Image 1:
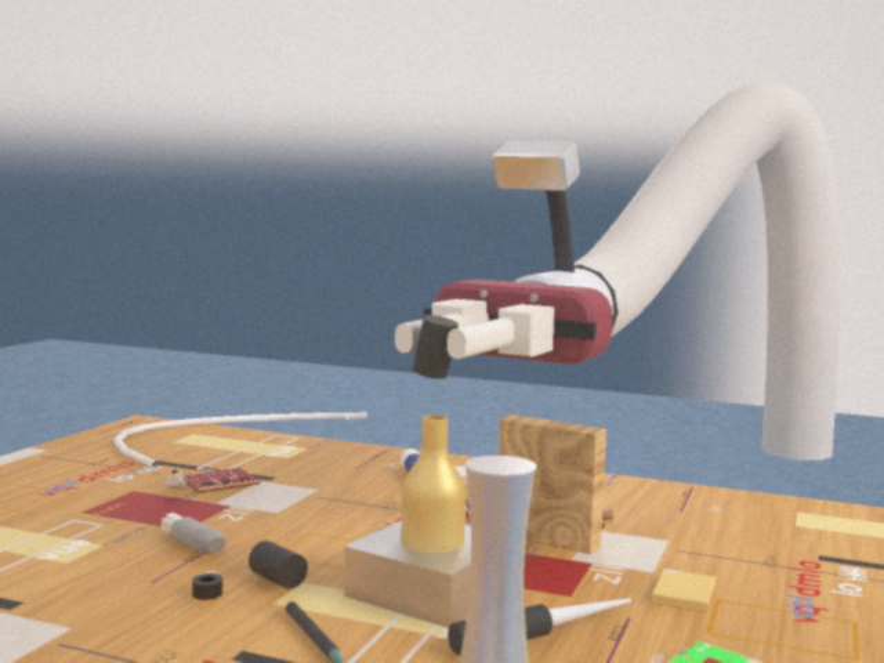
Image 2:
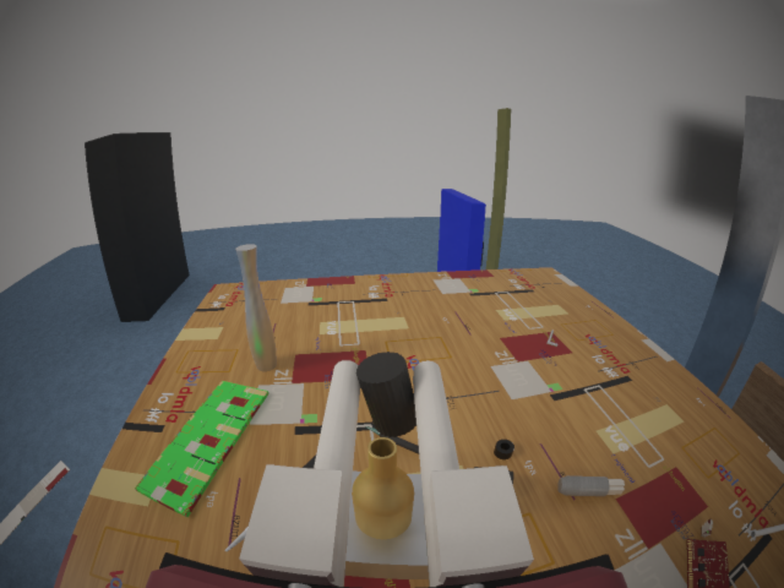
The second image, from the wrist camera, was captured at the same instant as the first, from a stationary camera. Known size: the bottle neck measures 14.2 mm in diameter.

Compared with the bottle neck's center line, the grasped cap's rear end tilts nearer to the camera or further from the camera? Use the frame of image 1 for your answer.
Nearer
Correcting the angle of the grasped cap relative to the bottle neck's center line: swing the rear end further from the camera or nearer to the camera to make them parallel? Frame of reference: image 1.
Further
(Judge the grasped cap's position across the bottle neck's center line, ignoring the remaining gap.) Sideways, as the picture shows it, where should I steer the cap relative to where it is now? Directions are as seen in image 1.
Further right
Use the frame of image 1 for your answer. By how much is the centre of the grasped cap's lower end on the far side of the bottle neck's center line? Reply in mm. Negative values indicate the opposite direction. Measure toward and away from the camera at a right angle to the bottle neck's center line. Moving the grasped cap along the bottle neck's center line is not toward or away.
6.5
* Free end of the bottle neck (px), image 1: [435, 417]
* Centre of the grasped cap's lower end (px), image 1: [429, 372]
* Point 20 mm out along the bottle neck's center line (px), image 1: [436, 381]
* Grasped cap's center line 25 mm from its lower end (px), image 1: [439, 329]
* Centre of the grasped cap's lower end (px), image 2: [396, 420]
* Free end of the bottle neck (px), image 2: [382, 447]
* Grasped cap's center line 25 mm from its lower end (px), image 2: [383, 376]
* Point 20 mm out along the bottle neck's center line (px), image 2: [382, 419]
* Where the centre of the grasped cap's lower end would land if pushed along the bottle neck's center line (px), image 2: [395, 453]
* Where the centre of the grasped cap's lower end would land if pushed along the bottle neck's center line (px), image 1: [428, 414]
